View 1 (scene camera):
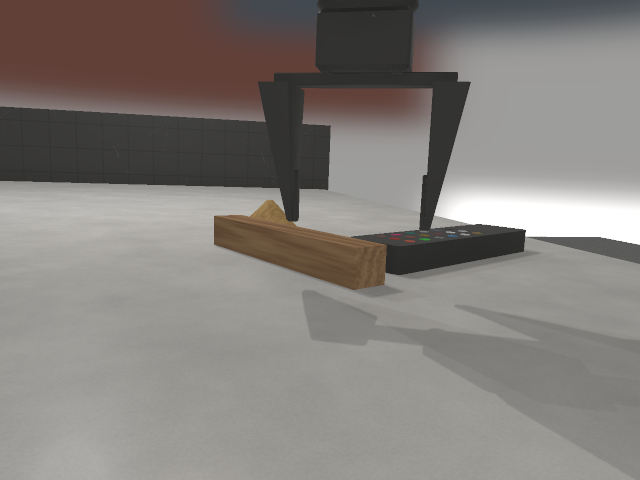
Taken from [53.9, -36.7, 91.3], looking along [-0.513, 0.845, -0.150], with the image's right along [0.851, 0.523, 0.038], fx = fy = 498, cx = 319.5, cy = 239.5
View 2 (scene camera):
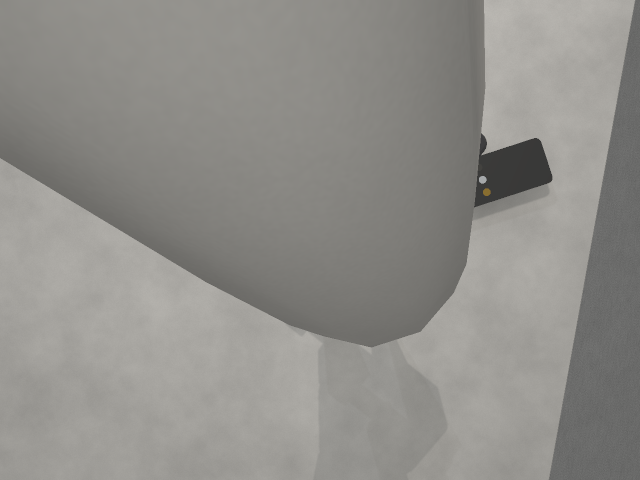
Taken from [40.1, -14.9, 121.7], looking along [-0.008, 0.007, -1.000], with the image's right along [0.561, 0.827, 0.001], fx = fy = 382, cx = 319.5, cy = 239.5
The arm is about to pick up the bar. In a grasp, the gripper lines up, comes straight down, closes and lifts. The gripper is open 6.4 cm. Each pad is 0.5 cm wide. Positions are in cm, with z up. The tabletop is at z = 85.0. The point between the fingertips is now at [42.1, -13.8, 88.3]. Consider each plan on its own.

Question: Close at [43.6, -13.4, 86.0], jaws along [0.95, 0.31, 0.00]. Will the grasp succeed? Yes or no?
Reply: No

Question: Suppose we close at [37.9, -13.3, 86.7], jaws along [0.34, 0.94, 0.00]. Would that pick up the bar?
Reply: Yes

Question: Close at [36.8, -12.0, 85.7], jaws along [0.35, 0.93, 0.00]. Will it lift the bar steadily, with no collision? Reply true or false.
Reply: true

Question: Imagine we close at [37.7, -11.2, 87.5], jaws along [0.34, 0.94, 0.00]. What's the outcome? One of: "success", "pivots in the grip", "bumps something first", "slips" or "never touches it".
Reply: never touches it

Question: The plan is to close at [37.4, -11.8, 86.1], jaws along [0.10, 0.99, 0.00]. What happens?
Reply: It's held firmly, and lifts cleanly.

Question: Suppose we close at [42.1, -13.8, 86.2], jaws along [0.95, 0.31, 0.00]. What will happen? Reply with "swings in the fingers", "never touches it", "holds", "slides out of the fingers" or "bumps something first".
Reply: slides out of the fingers

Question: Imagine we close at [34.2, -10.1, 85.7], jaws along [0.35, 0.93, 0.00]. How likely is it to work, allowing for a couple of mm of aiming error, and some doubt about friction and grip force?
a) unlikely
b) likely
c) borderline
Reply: b

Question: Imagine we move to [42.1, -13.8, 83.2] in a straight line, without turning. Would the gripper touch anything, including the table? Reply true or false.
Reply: true

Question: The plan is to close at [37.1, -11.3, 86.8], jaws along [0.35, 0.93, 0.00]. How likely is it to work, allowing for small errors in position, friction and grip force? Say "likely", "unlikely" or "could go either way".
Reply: likely

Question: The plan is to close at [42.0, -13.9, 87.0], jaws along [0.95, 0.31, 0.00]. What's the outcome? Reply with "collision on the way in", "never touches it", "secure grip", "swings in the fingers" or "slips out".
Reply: slips out

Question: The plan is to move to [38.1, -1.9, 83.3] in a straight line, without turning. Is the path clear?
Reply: No.

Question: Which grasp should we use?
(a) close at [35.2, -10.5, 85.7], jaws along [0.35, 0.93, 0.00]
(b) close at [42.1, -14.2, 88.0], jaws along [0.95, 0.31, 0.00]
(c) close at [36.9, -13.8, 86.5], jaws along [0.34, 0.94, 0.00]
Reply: (a)
